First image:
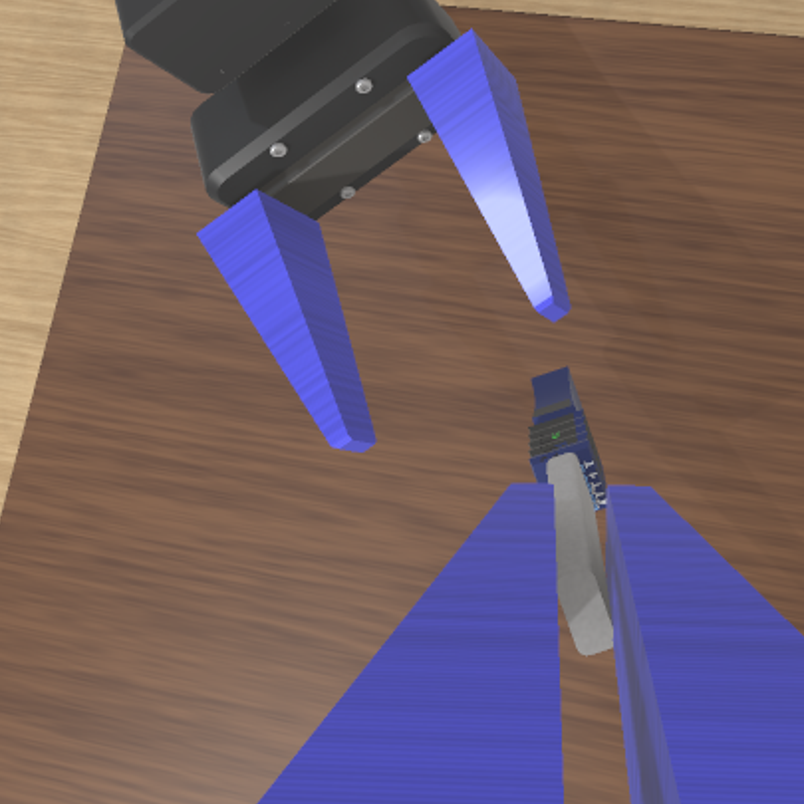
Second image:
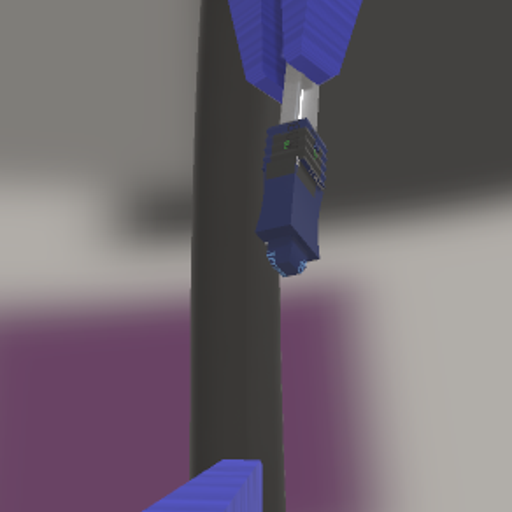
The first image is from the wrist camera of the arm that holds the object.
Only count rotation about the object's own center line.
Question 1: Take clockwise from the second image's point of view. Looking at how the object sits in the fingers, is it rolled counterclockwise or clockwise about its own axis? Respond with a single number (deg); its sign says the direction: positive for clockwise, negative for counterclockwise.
19
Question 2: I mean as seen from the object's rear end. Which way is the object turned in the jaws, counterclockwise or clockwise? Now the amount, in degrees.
19° counterclockwise
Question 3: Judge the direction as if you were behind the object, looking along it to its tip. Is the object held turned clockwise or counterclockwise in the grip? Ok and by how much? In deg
19° counterclockwise
